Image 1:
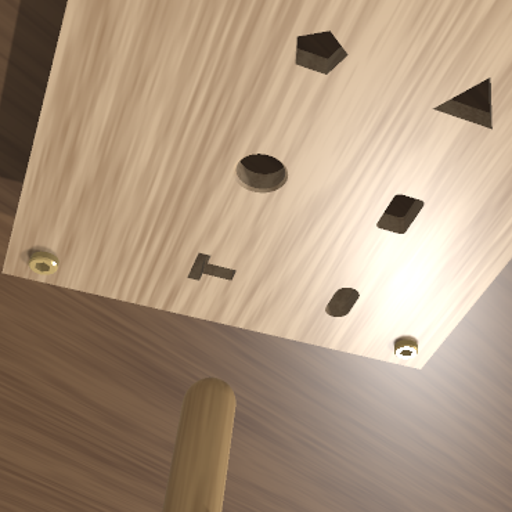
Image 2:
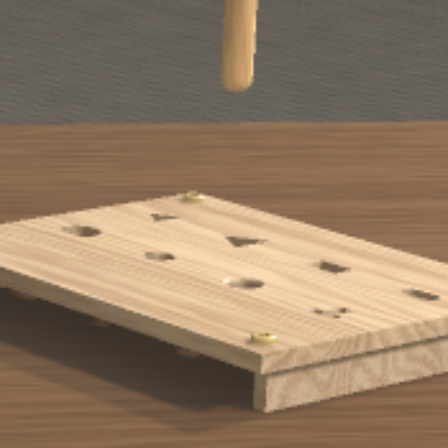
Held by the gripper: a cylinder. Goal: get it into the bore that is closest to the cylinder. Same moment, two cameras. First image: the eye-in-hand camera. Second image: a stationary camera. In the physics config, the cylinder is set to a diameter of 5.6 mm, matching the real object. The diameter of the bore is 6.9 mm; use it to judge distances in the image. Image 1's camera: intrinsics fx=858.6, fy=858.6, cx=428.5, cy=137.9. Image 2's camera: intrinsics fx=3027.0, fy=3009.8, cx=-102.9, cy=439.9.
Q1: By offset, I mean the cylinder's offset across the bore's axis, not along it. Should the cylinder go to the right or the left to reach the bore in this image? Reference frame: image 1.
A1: The right
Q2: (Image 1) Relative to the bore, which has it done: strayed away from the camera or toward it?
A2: toward
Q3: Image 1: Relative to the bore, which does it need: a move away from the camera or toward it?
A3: away
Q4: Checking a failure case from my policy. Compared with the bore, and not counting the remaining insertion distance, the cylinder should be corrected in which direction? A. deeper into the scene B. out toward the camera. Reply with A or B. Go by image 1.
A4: A
